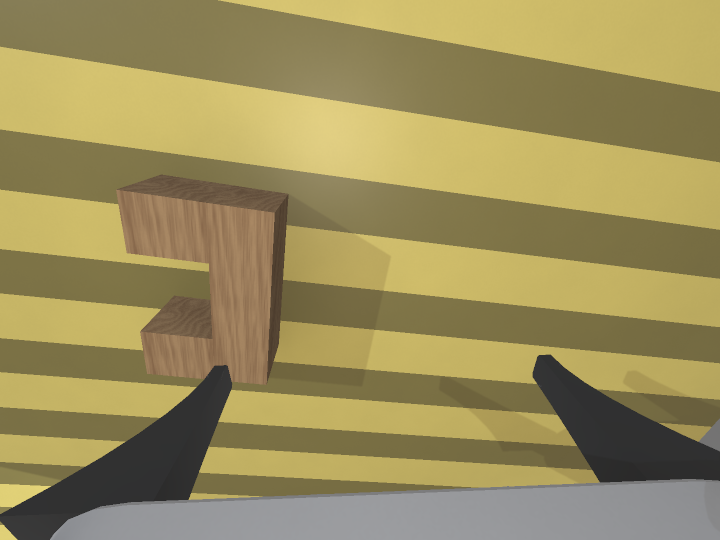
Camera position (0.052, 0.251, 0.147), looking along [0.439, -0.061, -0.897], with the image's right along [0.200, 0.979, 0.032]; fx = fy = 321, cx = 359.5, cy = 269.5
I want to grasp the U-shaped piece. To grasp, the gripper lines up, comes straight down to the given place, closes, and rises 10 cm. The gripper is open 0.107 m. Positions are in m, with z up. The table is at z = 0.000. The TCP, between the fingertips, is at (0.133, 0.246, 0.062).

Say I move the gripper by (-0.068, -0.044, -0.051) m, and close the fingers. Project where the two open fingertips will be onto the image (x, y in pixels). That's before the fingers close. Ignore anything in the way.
(104, 177) and (368, 171)

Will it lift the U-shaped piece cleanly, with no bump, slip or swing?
No
